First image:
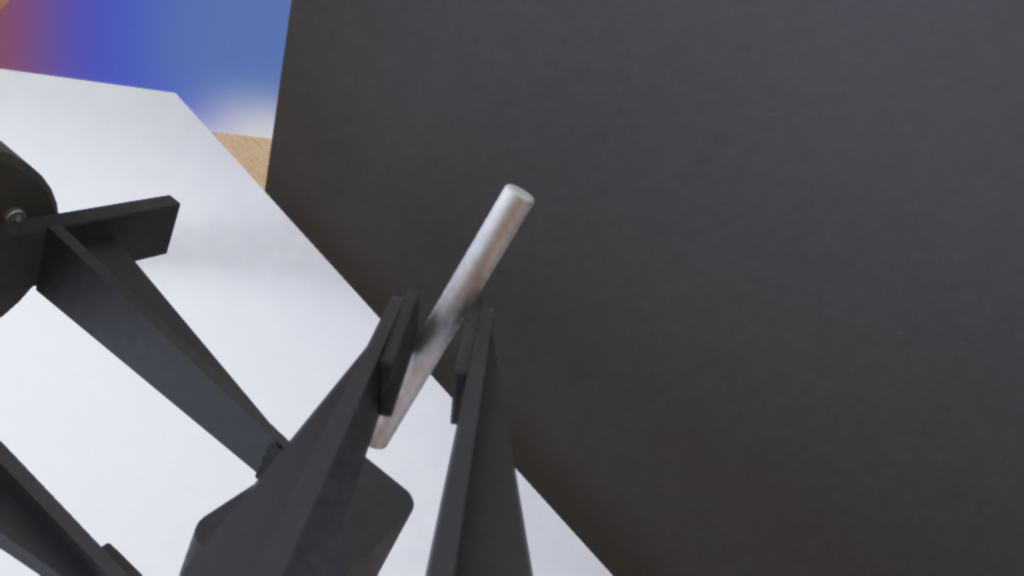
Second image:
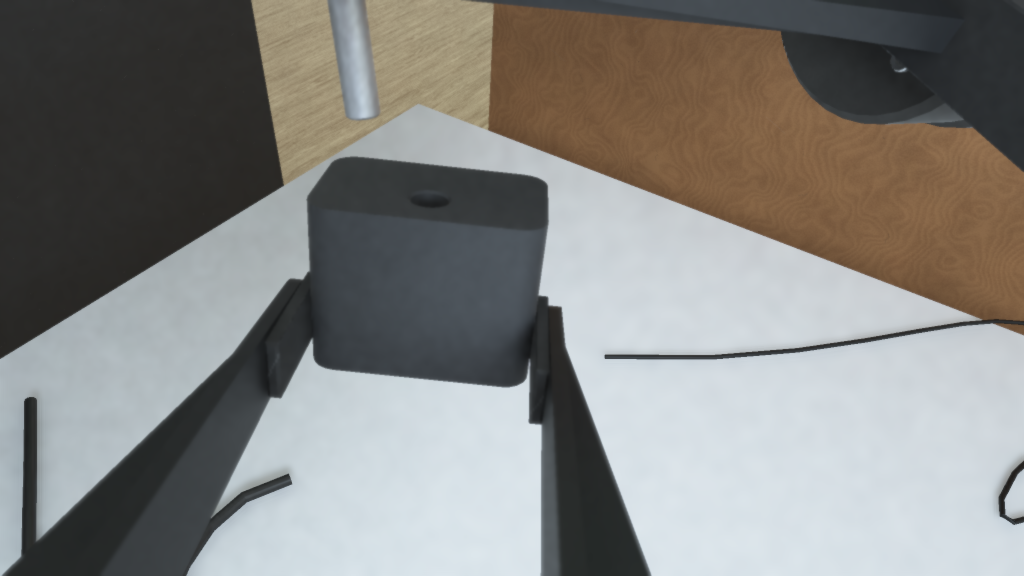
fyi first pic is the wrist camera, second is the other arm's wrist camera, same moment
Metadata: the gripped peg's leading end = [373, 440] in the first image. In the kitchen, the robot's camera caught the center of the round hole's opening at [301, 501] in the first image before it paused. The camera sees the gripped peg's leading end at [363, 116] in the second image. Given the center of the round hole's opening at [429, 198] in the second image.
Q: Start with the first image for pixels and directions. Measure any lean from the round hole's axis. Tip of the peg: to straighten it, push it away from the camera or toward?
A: Away

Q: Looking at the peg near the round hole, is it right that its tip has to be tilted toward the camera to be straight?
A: No

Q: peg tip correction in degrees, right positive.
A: 4.9

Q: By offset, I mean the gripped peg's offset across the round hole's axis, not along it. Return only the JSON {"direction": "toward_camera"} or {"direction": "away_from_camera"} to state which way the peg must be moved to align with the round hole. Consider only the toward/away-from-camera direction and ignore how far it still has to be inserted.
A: {"direction": "toward_camera"}

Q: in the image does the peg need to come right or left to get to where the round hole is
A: left

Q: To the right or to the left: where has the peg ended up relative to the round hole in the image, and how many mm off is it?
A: To the right, 7.6 mm
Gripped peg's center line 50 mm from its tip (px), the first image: [500, 226]
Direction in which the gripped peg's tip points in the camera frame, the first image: [-0.50, 0.81, 0.31]
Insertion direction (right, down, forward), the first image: [-0.42, 0.80, 0.44]
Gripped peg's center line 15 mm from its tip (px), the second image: [349, 19]
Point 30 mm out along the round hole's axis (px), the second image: [438, 11]
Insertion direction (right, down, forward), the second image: [-0.10, 0.86, 0.50]
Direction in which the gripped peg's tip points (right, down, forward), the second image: [0.05, 0.88, 0.47]
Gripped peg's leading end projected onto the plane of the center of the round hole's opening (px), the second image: [363, 183]
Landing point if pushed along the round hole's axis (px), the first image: [353, 482]
